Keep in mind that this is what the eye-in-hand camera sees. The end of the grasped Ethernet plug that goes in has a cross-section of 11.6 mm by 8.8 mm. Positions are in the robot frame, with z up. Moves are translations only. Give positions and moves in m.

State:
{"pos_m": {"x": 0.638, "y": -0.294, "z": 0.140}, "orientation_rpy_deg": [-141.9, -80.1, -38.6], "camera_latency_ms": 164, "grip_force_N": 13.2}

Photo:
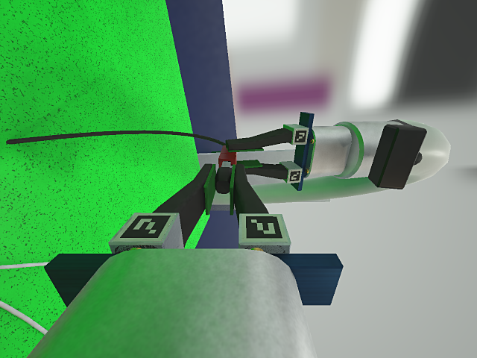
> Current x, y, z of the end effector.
{"x": 0.638, "y": -0.294, "z": 0.140}
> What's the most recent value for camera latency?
164 ms
